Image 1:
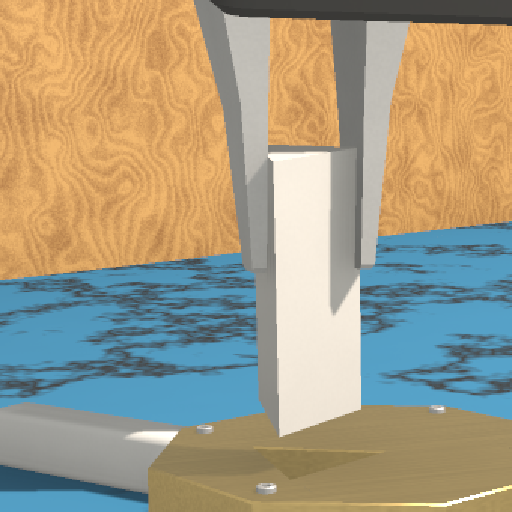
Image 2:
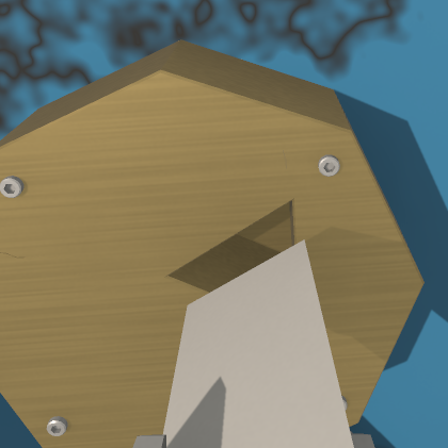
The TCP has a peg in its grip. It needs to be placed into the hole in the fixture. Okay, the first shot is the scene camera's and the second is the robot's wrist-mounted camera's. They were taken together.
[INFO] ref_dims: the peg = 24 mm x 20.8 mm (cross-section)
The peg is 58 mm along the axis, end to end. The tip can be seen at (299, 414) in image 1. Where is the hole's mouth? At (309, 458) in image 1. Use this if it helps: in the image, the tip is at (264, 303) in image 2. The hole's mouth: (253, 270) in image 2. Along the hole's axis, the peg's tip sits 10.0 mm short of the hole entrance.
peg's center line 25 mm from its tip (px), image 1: (297, 303)
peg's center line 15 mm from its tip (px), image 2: (268, 362)
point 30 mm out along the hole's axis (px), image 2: (250, 410)
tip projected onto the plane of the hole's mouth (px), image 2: (264, 267)
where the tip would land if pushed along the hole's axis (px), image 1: (300, 460)
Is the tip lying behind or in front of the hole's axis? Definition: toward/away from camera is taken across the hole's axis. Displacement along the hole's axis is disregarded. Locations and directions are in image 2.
in front
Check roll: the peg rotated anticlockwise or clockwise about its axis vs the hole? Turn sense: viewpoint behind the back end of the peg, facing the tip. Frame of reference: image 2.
clockwise
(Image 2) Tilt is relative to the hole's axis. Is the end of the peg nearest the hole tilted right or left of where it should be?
left
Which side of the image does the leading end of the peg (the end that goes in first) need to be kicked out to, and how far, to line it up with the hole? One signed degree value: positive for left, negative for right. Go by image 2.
-2°
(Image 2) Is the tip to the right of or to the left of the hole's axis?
right
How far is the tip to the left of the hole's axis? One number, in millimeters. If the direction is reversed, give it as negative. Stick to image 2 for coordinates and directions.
-2
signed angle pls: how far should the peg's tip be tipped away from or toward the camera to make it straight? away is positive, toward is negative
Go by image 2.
-8°
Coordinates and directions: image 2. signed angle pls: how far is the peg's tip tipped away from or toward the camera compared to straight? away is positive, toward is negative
+8°
